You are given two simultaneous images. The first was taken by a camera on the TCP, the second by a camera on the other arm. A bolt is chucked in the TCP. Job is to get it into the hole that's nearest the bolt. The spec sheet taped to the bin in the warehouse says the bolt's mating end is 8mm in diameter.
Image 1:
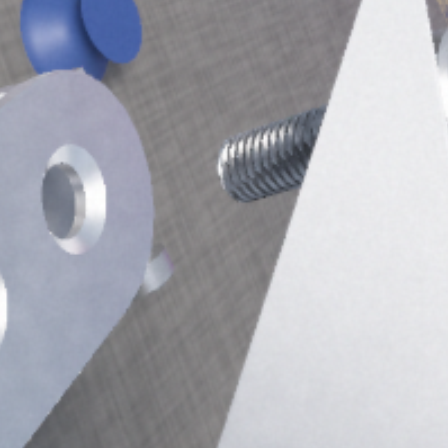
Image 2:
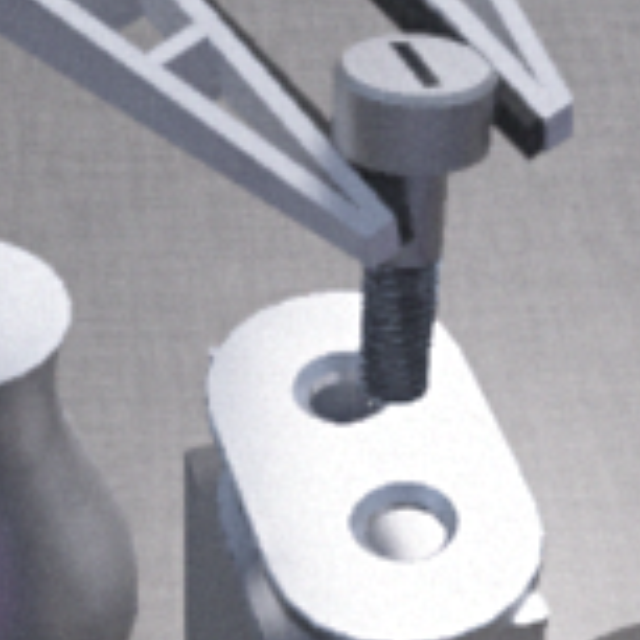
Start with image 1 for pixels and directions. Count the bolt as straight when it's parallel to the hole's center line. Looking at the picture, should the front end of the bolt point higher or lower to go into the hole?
higher
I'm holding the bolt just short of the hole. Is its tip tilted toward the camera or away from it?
Away from the camera.
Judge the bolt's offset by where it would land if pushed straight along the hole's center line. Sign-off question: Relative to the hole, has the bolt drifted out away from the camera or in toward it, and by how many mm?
Out away from the camera, 1.4 mm
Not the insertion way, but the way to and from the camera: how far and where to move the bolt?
1.4 mm closer to the camera
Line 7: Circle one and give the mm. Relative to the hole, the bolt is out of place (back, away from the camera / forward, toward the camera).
Back, away from the camera, 1.4 mm
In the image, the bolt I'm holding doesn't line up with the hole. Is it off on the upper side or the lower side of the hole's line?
lower
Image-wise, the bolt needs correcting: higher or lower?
Higher
